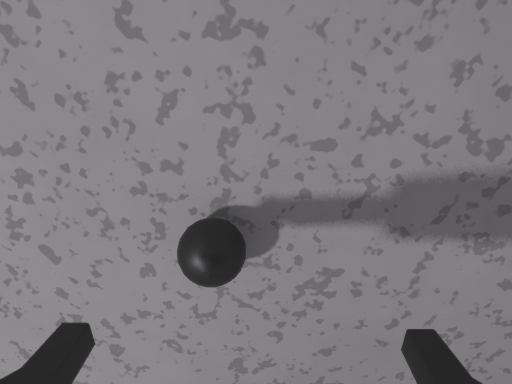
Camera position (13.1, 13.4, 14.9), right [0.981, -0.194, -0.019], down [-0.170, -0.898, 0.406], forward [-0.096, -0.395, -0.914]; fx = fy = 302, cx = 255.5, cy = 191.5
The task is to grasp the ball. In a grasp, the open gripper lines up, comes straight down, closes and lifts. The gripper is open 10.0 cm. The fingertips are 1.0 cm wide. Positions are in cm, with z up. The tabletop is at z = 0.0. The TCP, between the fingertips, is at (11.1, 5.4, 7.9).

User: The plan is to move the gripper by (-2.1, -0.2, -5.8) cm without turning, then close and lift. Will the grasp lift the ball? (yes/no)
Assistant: yes

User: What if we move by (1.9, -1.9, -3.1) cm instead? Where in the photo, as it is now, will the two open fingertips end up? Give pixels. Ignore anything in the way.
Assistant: (187, 298) and (418, 302)

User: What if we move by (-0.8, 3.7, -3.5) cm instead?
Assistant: (80, 193) and (342, 196)

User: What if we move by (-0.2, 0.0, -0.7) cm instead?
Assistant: (96, 318) and (388, 324)

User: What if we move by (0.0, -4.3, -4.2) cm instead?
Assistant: (169, 324) and (367, 328)

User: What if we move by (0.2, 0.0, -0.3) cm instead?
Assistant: (103, 324) and (405, 330)

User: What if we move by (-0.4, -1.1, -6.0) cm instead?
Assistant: (152, 253) and (345, 256)

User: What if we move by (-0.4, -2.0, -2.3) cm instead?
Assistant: (130, 323) and (368, 328)
